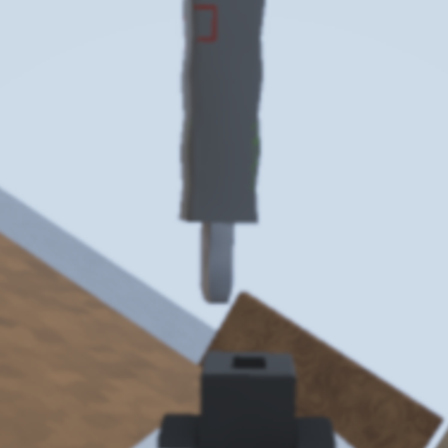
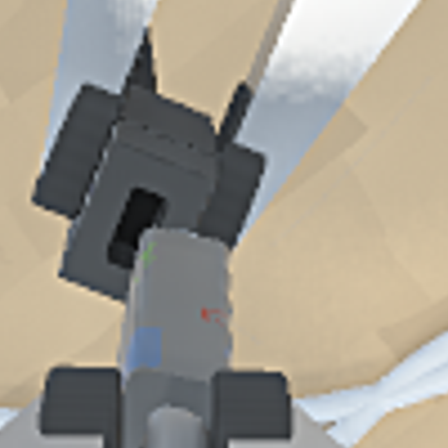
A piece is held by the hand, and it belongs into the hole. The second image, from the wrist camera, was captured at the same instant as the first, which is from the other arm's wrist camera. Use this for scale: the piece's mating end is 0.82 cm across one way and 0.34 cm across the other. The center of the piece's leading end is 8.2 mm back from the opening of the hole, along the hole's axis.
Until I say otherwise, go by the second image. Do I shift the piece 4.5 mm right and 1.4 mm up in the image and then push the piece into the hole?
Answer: Not yet. That move goes the wrong way. Turn the piece 10.2° clockwise, as seen from its rear end. Move the piece 4.5 mm left and 1.4 mm up in the image. Then guide it straight in.
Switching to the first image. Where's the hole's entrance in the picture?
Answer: (248, 362)
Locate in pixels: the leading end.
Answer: (215, 301)
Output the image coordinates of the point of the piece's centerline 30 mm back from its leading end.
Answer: (221, 65)
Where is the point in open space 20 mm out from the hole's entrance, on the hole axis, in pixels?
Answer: (252, 212)
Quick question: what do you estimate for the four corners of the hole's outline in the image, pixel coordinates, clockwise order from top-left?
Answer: (232, 356), (265, 357), (265, 369), (231, 368)
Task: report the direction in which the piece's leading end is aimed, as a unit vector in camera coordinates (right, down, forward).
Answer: [-0.03, 0.97, 0.22]
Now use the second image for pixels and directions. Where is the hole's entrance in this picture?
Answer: (136, 230)
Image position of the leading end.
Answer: (177, 262)
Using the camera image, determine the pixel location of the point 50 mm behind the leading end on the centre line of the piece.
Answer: (166, 437)
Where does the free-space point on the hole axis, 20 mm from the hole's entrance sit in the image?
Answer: (132, 280)
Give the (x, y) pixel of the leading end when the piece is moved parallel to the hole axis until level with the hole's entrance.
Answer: (177, 242)
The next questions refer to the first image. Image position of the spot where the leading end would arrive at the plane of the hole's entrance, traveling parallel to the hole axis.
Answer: (214, 362)
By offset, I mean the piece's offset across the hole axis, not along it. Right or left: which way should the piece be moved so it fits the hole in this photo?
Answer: right
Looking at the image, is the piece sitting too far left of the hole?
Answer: Yes
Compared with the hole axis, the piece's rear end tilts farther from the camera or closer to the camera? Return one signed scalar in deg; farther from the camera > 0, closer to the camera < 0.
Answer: 1.3
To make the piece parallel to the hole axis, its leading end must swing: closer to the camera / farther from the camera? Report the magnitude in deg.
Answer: farther, 1.3°
